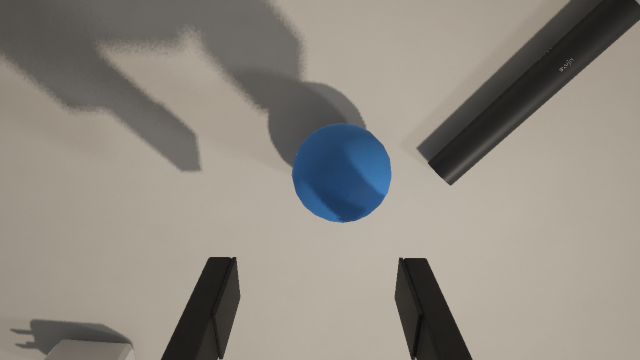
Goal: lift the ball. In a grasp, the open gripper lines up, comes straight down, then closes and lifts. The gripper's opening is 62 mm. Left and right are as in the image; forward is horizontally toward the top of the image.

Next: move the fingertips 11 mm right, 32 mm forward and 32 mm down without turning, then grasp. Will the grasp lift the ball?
Yes.

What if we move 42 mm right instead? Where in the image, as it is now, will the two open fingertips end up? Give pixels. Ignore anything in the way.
(344, 277) and (502, 277)

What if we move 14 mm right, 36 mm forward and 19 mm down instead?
(274, 174) and (429, 175)
